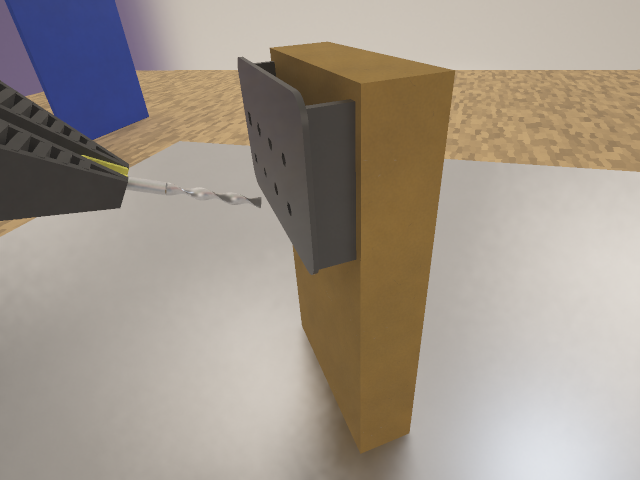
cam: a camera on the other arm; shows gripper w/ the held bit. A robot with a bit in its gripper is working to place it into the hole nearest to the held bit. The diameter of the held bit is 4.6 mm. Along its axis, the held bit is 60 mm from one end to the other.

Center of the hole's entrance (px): (276, 188)
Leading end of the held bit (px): (260, 202)
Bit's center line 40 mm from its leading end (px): (145, 185)
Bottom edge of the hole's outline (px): (277, 195)
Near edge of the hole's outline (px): (277, 188)
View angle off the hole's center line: 79°
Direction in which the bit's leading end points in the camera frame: [0.92, 0.11, 0.37]
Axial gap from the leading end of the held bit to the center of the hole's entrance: 6.5 mm
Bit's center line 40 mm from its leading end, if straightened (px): (149, 226)
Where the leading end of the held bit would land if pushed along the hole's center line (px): (277, 199)
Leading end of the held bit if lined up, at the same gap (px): (259, 192)
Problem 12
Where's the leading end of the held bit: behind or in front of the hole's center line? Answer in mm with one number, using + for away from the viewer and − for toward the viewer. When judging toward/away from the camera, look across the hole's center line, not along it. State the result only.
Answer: 1.8
